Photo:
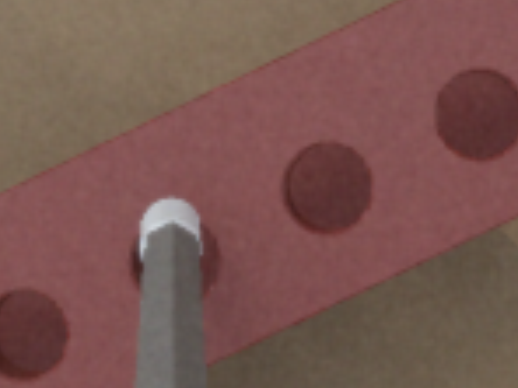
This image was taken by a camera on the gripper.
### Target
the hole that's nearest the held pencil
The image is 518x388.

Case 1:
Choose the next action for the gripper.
Tilt the held pencil's rear end 10° to the left and 11° toward the top of the picture, pivoting on its leading end. Move the held pencil 5 mm toward the bottom of the picture. Then slide it straight in.
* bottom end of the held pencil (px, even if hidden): (171, 224)
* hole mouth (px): (175, 262)
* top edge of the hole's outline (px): (175, 218)
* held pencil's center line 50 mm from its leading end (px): (170, 351)
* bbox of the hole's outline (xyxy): [132, 218, 218, 306]
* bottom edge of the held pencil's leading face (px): (170, 245)
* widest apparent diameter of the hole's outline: 88 px
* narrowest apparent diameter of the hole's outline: 86 px
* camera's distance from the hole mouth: 22.0 cm
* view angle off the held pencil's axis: 15°

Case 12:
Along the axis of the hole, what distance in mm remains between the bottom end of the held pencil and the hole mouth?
Can't tell exactly when looking along the axis: about 0 to 14 mm. A look from the side would settle it.
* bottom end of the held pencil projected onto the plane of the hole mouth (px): (174, 222)
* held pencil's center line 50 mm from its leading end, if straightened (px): (88, 257)
